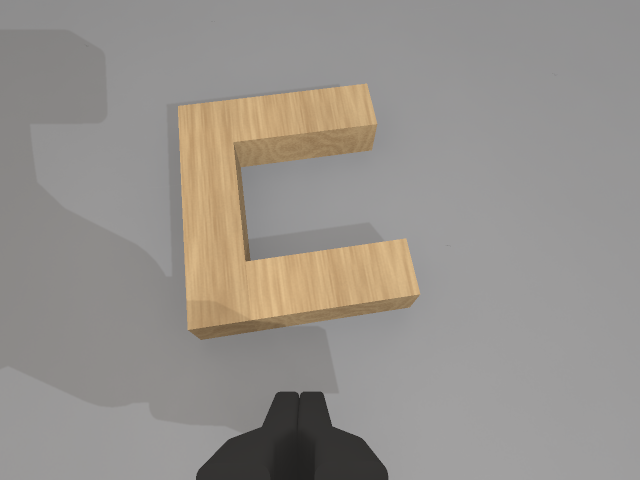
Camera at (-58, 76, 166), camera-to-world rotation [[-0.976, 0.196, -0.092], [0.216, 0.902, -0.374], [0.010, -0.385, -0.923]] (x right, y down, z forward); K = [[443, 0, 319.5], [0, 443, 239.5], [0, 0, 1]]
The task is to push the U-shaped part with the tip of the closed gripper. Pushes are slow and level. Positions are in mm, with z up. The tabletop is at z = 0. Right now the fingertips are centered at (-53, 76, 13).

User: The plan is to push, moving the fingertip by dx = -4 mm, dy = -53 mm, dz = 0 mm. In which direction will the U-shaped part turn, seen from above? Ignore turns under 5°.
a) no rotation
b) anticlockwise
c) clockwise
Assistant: a
